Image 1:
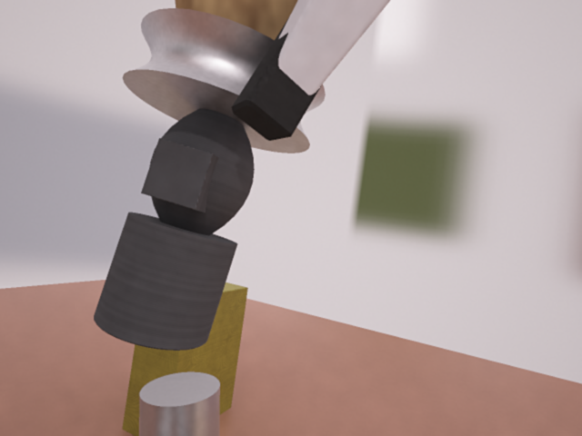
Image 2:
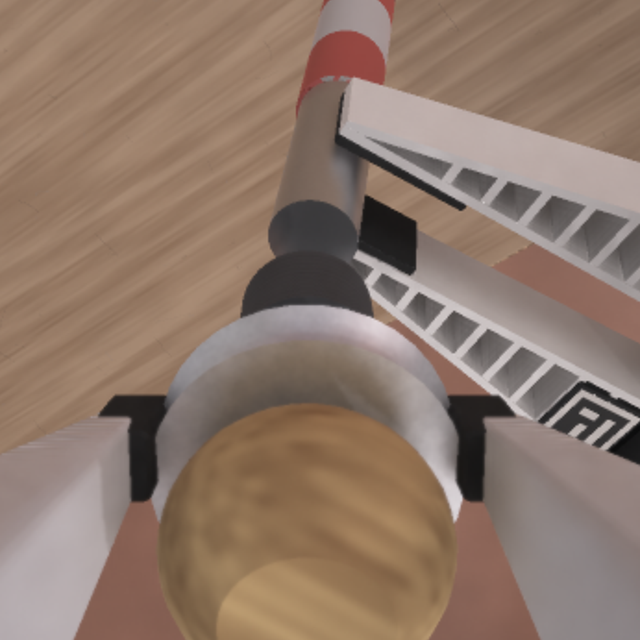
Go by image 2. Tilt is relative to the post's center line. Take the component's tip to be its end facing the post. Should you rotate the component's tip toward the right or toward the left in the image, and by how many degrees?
Toward the right, 4°

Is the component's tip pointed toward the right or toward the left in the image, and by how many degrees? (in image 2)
Toward the left, 4°

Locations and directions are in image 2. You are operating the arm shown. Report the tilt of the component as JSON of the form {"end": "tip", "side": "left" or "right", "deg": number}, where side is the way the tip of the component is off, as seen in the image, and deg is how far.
{"end": "tip", "side": "left", "deg": 4}

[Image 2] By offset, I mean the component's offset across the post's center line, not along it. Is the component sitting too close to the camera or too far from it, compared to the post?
Too far

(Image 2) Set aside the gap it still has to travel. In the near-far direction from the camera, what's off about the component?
It's too far from the camera.

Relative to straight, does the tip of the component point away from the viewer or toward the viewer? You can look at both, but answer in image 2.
away

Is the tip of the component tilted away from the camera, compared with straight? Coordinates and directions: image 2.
Yes

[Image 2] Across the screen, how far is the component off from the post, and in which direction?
1.3 mm to the right
